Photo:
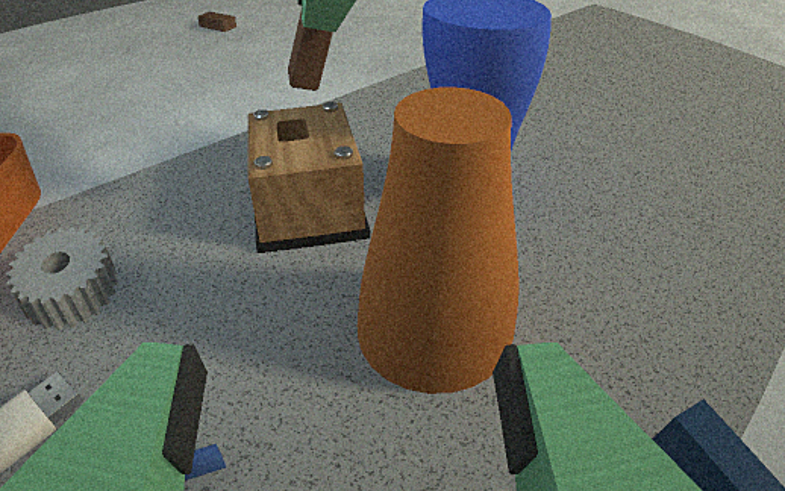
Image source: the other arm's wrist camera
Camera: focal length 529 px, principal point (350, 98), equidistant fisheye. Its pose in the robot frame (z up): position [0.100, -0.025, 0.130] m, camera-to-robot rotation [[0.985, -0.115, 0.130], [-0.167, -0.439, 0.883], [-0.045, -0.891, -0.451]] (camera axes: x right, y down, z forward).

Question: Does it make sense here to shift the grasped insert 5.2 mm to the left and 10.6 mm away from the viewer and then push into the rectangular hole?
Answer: Not yet. Tilt the grasped insert's rear end 17° to the left, pivoting on its bottom. Then make that move, and guide it straight in.
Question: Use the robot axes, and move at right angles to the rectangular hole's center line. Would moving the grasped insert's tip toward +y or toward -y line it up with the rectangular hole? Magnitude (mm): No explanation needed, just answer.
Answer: 10.7 mm +y
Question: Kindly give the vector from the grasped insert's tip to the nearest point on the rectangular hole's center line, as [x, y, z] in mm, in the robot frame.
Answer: [-4.8, 10.7, 0.0]
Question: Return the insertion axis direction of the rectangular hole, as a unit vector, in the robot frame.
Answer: [0.00, 0.00, -1.00]
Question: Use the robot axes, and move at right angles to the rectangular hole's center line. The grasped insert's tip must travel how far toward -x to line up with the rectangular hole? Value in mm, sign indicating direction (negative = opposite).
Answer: 4.8
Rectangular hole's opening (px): (292, 129)
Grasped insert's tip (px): (302, 81)
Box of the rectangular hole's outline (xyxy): [276, 118, 309, 142]
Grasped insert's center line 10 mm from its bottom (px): (308, 53)
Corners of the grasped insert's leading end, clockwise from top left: (289, 71), (311, 75), (315, 91), (292, 87)
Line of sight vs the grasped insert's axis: 65°
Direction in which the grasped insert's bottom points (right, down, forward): [-0.25, 0.87, 0.43]
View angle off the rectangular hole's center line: 60°
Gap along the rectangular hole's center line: 24.0 mm
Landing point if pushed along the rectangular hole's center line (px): (308, 143)
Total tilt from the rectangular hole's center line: 17°
